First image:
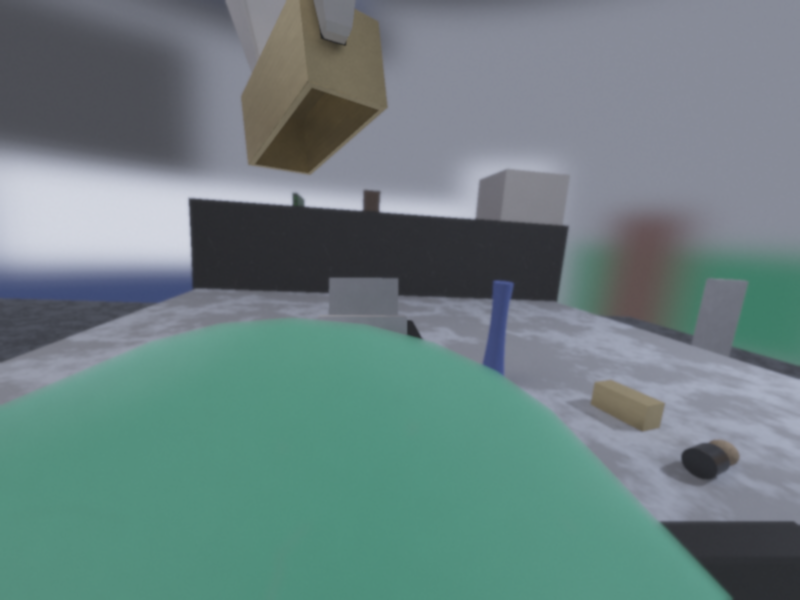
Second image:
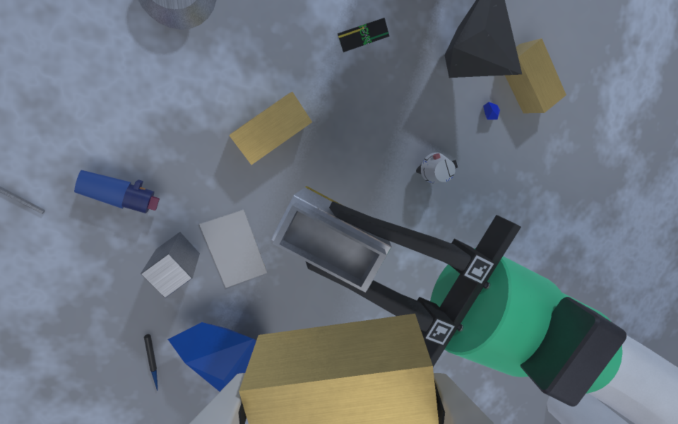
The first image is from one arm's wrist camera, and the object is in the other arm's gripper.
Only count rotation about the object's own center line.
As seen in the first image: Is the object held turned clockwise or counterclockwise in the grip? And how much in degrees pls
Clockwise, 9°
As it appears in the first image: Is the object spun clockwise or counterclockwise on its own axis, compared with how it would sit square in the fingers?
Clockwise
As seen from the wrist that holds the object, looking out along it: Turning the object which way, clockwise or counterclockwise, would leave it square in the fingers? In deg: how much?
Clockwise, 9°
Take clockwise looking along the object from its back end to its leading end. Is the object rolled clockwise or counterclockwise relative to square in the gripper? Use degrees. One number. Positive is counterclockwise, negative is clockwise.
9
